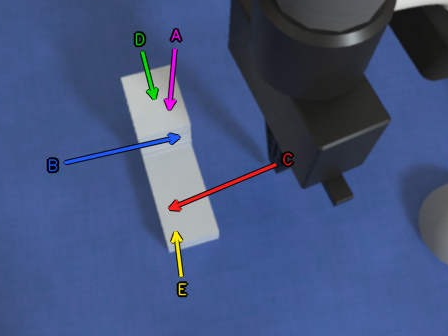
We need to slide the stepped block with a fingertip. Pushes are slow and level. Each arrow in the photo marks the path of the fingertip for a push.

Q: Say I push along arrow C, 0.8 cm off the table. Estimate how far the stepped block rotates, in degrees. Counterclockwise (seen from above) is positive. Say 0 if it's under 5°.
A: -27

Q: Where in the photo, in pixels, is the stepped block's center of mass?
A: (165, 143)

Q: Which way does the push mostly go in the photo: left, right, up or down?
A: left
